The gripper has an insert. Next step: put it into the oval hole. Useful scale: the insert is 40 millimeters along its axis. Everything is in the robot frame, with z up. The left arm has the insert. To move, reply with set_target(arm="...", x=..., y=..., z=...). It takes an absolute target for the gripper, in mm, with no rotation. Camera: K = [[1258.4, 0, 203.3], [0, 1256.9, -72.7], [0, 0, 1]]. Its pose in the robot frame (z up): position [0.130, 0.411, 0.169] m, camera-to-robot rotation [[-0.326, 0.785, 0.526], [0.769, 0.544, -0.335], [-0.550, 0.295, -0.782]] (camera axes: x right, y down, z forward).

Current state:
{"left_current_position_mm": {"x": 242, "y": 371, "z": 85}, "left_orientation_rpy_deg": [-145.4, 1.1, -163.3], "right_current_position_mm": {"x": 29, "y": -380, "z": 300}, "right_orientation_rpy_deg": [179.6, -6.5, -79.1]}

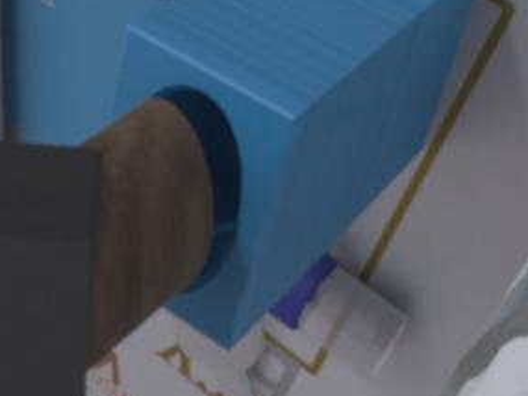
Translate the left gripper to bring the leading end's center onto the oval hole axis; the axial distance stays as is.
set_target(arm="left", x=242, y=372, z=85)
